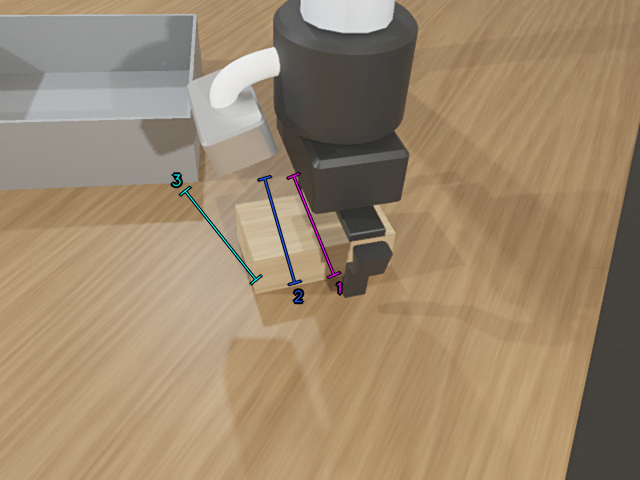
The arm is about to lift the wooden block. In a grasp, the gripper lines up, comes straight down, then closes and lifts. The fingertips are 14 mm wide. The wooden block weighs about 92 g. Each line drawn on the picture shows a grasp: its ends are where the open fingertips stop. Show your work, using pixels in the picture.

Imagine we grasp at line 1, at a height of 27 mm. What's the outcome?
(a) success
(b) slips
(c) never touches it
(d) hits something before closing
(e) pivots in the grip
Open fingertips: [293, 175] and [333, 275]
Way in: clear.
The fingers overlap it by 3 mm from their tips.
Width at the pads: 53 mm
Once gripped, the pads press on it head-on.
Weight: about 92 g
Center of mass: [313, 235], 1 mm horizontally from the middle of where it's gripped
The pads can hold that.
Answer: a
